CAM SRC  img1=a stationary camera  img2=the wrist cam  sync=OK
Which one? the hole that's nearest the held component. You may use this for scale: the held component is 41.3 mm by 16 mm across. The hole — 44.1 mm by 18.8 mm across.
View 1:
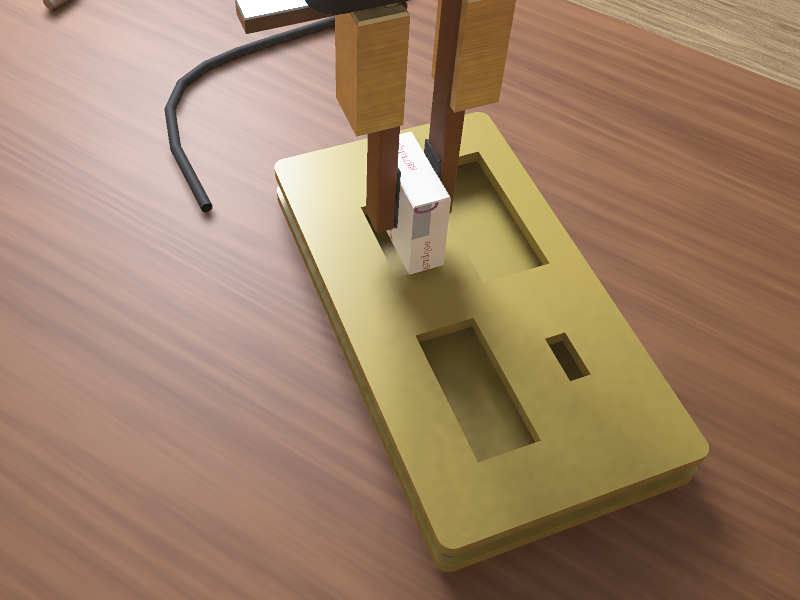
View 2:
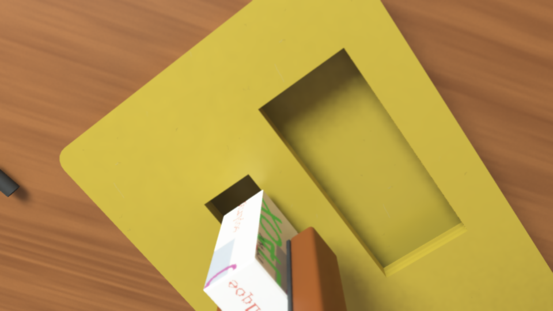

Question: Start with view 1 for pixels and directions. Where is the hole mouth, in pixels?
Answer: (397, 236)

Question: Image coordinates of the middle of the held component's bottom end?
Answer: (408, 236)

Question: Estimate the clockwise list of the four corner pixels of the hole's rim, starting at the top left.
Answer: (360, 207), (398, 197), (436, 266), (396, 277)

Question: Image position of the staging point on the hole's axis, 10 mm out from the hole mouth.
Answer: (398, 220)

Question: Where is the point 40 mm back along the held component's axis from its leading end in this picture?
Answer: (412, 170)

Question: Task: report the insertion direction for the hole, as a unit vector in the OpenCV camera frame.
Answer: [-0.03, 0.61, 0.79]

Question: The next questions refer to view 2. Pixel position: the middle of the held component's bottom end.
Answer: (281, 247)

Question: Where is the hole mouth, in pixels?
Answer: (265, 237)

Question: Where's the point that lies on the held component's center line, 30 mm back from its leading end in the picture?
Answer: (279, 302)

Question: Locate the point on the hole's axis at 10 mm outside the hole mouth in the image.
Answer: (264, 252)

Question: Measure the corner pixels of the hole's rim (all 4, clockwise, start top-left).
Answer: (204, 204), (248, 174), (325, 269), (281, 295)

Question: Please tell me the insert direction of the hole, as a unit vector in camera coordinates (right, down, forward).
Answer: [0.02, -0.34, 0.94]

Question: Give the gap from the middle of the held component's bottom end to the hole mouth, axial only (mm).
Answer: 3.3 mm

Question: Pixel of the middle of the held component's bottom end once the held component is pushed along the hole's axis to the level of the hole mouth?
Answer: (281, 242)

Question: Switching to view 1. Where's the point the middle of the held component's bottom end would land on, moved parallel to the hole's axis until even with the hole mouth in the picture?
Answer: (407, 241)

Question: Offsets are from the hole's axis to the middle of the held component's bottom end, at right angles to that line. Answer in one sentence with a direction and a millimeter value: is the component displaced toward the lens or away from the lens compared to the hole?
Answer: It is displaced 3.0 mm toward the lens.

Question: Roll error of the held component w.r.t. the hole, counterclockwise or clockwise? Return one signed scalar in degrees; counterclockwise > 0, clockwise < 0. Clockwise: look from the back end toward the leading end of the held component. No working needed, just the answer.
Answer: 0

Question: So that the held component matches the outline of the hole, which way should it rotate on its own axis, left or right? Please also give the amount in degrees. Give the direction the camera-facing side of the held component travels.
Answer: 0°

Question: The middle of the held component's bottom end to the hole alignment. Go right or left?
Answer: Left

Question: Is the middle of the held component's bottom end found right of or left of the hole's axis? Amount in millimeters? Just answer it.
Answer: Right, 4.7 mm

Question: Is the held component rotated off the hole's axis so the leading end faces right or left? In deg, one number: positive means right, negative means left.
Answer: 0

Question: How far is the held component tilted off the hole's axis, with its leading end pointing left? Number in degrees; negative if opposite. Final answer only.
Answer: 0

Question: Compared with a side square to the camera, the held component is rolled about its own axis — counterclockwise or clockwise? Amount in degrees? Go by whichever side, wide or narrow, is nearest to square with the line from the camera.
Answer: Counterclockwise, 25°
